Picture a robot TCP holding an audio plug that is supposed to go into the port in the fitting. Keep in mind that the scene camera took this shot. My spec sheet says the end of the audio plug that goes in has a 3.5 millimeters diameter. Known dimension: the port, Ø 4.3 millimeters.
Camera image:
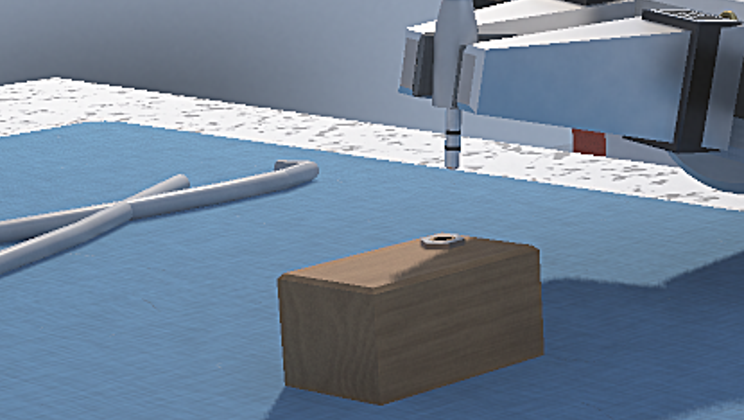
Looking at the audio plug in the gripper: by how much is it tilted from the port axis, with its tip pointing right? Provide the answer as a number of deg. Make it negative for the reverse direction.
-5
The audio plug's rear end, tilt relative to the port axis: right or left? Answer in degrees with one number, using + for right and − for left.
5
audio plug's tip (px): (451, 168)
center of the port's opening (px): (442, 238)
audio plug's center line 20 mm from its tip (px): (454, 78)
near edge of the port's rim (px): (442, 240)
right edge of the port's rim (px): (452, 238)
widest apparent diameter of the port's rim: 19 px
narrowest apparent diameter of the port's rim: 4 px
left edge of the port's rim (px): (433, 239)
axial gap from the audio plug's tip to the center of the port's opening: 15.1 mm
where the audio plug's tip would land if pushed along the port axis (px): (455, 235)
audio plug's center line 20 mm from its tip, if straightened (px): (446, 79)
